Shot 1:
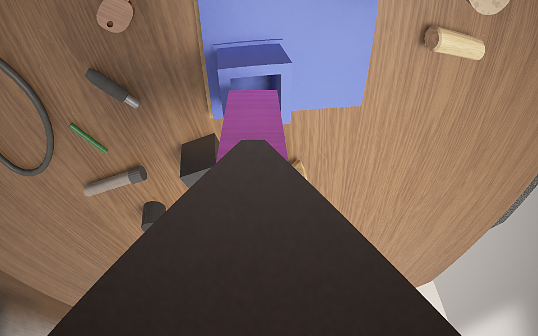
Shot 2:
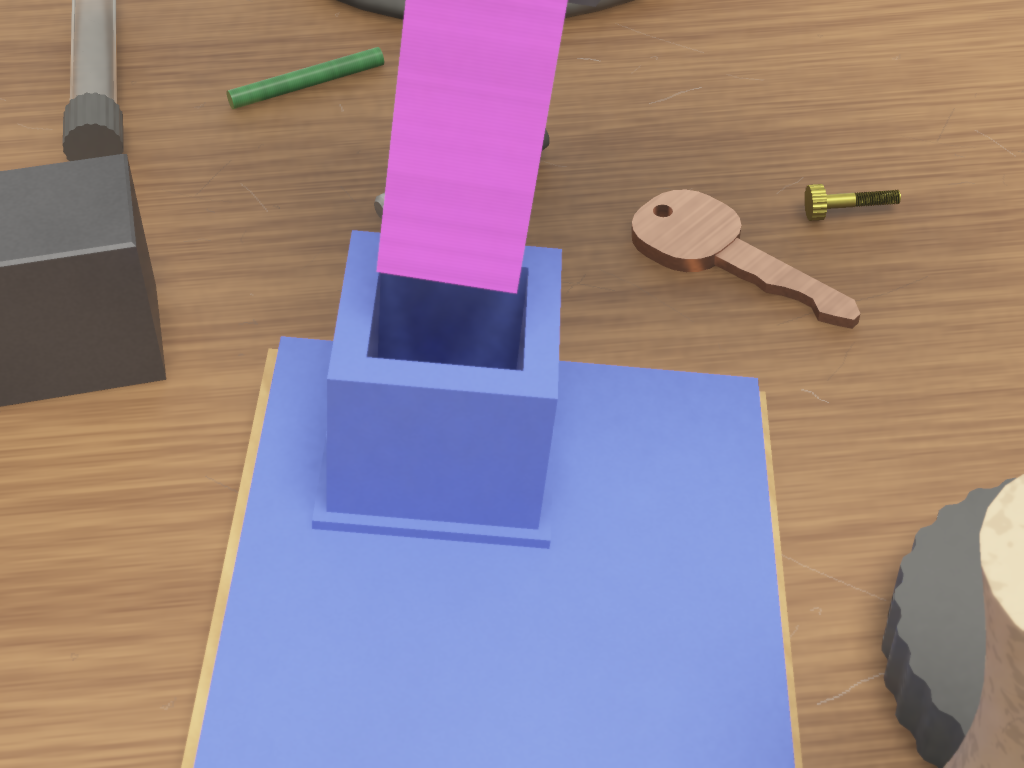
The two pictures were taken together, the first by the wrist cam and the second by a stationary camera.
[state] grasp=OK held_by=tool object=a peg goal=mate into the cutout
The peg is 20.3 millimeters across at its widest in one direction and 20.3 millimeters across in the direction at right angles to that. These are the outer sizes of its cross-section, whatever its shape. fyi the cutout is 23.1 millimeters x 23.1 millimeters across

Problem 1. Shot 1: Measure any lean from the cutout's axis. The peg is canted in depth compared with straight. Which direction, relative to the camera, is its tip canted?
Away from the camera
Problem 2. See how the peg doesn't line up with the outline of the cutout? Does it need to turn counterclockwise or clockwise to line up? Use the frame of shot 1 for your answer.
counterclockwise
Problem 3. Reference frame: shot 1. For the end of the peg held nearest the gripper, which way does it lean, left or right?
left
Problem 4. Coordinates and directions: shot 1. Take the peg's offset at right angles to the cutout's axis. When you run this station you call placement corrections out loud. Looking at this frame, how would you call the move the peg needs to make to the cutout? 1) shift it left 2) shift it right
2
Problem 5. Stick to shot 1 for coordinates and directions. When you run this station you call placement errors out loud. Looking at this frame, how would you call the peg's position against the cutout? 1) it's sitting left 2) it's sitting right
1
